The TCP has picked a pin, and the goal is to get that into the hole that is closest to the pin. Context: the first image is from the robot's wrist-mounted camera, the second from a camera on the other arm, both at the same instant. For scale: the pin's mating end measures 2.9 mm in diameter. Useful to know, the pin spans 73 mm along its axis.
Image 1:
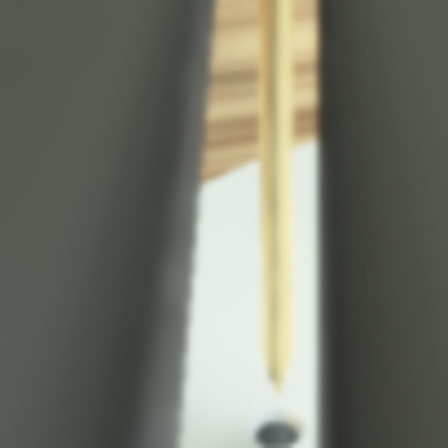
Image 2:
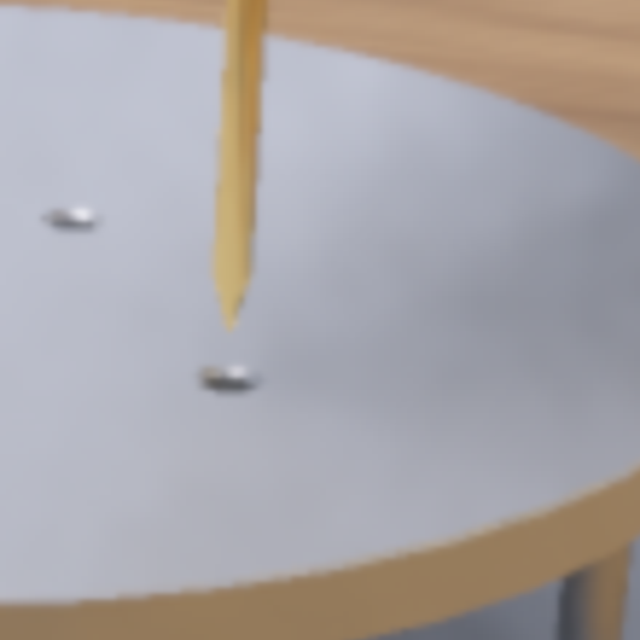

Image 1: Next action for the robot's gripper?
It's lined up and straight, so slide it straight in.
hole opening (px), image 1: (276, 430)
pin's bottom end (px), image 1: (277, 393)
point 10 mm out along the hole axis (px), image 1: (275, 335)
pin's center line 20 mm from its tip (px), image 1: (276, 199)
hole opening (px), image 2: (228, 378)
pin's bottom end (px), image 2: (229, 330)
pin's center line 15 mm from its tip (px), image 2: (239, 133)
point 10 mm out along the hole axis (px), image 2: (235, 250)
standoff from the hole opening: 4 mm
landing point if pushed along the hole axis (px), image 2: (226, 378)
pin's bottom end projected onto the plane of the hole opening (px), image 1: (277, 429)
